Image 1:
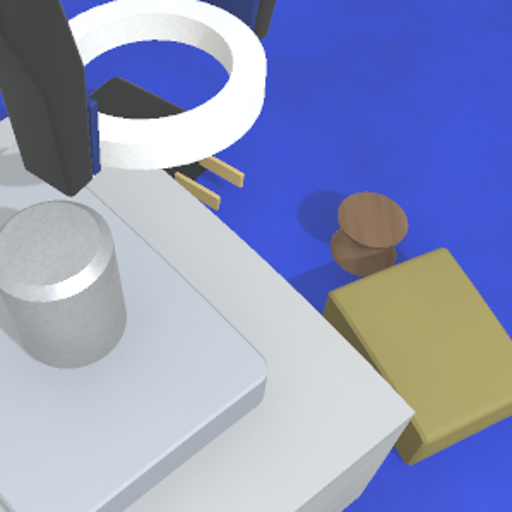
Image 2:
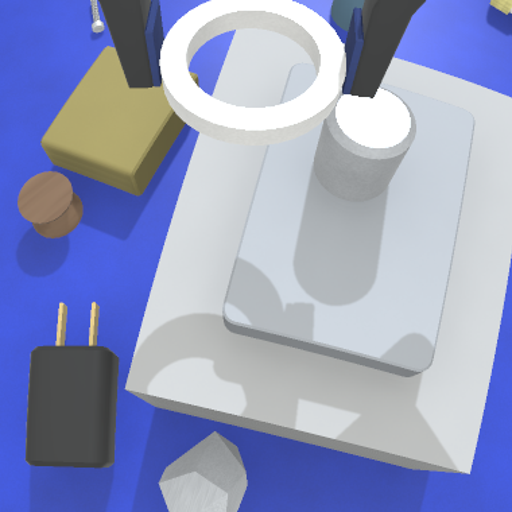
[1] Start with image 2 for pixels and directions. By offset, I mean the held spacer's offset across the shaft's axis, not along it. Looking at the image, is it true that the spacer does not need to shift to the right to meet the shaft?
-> No
